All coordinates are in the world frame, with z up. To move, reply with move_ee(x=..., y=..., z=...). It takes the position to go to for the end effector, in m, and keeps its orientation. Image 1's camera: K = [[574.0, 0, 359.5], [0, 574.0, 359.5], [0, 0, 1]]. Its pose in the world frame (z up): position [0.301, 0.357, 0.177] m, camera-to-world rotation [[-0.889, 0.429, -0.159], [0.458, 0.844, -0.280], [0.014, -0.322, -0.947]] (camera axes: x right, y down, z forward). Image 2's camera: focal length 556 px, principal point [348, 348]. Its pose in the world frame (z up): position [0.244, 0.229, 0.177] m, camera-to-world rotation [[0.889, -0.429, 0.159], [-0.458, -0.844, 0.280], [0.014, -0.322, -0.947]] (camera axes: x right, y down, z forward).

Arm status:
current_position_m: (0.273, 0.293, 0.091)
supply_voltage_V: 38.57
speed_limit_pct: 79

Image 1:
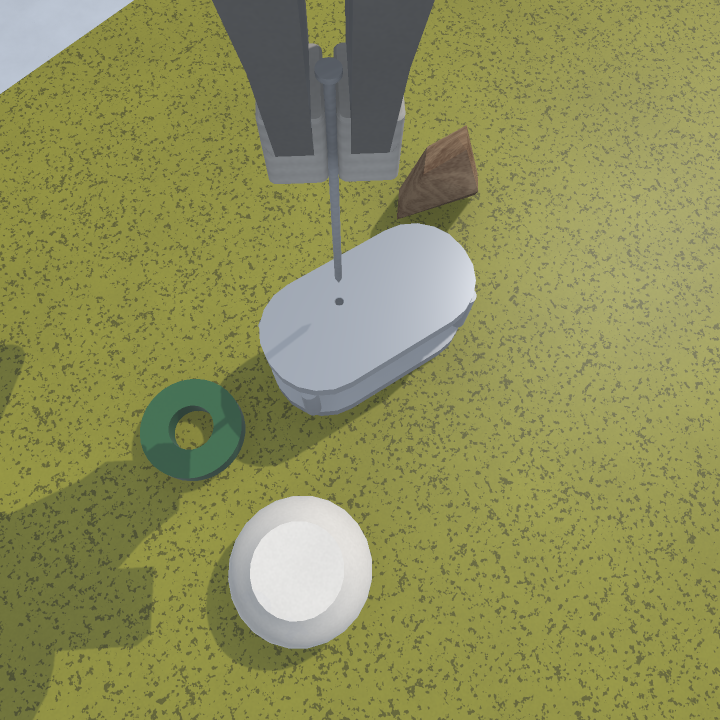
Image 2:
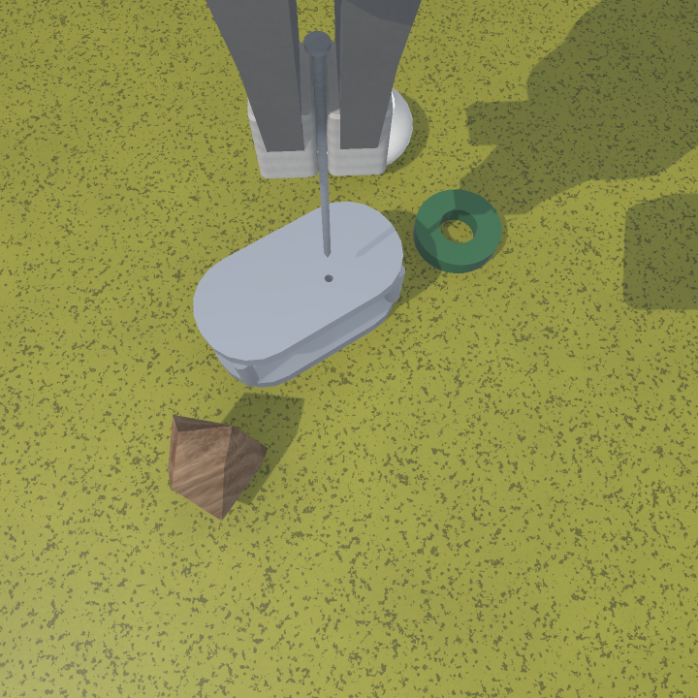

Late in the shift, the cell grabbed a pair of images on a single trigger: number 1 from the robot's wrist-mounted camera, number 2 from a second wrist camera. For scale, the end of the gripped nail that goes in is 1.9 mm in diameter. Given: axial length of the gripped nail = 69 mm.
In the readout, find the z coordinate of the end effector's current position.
0.091

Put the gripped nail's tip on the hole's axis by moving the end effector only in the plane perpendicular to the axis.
move_ee(x=0.273, y=0.293, z=0.091)

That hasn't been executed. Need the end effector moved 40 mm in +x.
move_ee(x=0.313, y=0.293, z=0.091)
